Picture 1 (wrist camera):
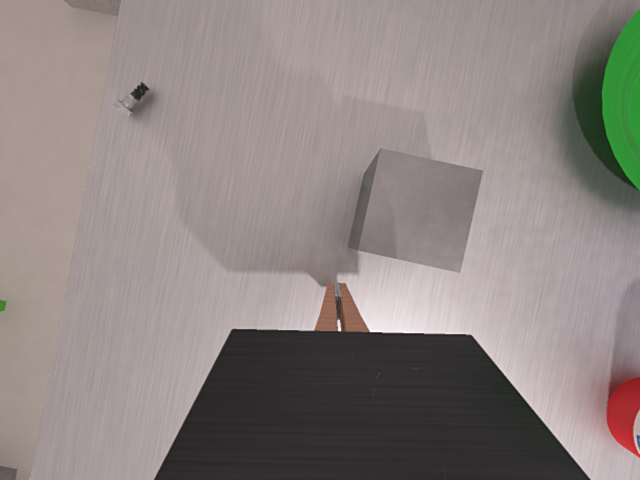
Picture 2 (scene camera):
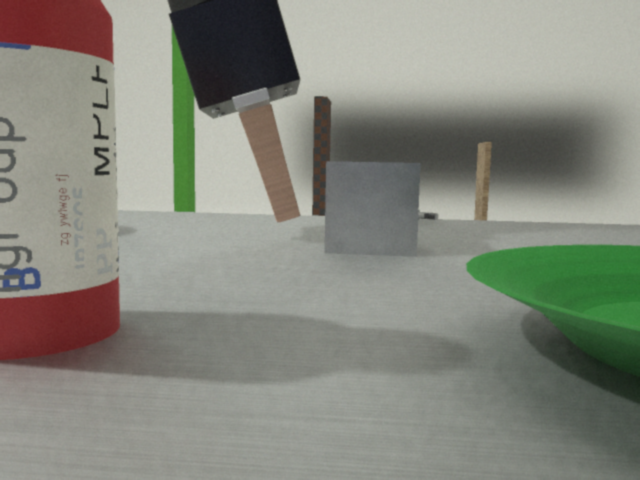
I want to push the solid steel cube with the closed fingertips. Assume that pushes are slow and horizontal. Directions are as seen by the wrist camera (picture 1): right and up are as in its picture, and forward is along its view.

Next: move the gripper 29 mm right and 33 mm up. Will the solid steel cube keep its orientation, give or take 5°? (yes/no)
yes

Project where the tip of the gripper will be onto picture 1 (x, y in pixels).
(384, 237)
